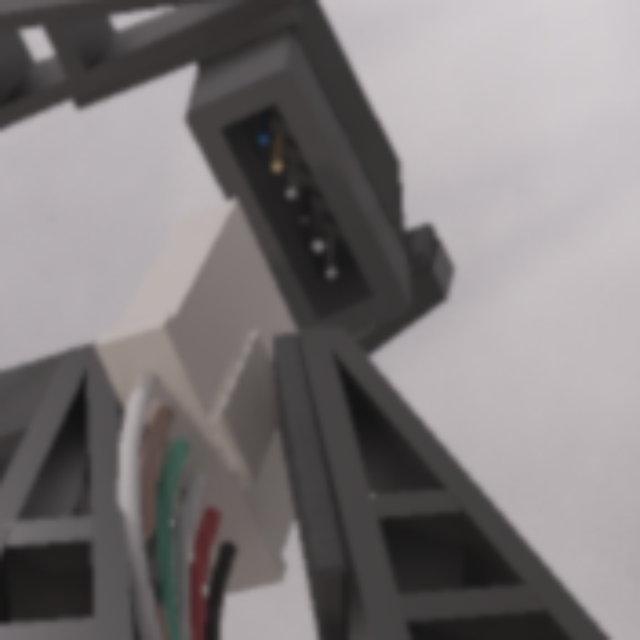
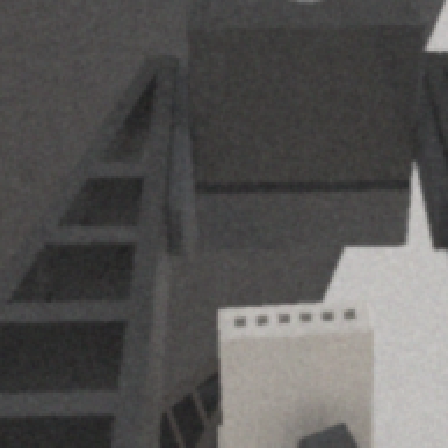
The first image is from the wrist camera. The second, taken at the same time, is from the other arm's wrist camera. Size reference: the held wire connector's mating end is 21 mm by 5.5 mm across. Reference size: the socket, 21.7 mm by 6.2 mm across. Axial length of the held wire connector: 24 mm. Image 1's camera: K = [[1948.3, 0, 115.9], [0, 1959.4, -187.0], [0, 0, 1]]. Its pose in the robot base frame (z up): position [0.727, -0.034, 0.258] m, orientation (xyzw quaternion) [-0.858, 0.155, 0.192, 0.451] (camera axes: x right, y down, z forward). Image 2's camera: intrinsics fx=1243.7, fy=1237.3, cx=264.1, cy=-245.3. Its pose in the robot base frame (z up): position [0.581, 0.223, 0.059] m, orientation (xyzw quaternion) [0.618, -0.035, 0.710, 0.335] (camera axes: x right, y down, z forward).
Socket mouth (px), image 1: [297, 212]
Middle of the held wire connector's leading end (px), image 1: [257, 311]
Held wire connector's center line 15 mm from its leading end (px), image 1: [217, 400]
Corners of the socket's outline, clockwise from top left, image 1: [218, 128], [276, 102], [375, 296], [318, 320]
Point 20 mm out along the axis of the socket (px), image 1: [290, 300]
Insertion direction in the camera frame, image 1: [0.12, -0.18, 0.98]
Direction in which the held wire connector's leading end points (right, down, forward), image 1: [0.29, -0.24, 0.93]
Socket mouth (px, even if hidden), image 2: [299, 210]
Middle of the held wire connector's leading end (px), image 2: [295, 318]
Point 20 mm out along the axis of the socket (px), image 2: [298, 304]
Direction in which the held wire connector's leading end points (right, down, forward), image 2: [-0.02, -0.93, -0.36]
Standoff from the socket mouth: 0.0178 m
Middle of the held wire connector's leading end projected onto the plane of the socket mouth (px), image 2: [296, 233]
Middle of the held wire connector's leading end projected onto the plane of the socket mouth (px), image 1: [266, 232]
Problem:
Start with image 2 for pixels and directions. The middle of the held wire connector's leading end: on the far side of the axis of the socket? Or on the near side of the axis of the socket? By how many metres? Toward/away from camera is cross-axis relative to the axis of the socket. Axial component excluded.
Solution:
0.0036 m to the near side
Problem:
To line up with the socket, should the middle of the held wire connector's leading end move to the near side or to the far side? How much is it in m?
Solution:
0.0036 m to the far side
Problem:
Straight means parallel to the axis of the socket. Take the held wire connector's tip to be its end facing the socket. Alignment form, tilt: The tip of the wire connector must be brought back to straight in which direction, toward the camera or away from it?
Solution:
The tip must be brought back 10° toward the camera.
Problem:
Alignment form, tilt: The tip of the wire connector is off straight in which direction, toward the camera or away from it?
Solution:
The tip is off straight by 10° away from the camera.
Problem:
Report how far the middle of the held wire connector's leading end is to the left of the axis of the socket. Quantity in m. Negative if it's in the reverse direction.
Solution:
+0.0004
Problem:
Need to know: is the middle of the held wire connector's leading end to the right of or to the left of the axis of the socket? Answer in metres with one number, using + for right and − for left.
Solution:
-0.0004
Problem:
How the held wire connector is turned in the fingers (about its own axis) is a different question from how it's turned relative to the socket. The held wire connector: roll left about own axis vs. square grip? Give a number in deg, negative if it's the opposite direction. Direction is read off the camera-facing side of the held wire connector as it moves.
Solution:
+22
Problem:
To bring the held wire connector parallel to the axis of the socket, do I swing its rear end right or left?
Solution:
Left
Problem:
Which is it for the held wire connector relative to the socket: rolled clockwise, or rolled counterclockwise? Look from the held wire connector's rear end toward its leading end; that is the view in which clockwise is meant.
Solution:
Clockwise
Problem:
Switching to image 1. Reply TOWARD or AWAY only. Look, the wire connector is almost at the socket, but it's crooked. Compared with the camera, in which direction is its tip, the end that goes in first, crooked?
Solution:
TOWARD
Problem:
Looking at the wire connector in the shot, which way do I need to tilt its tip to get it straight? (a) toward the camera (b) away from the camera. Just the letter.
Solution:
b
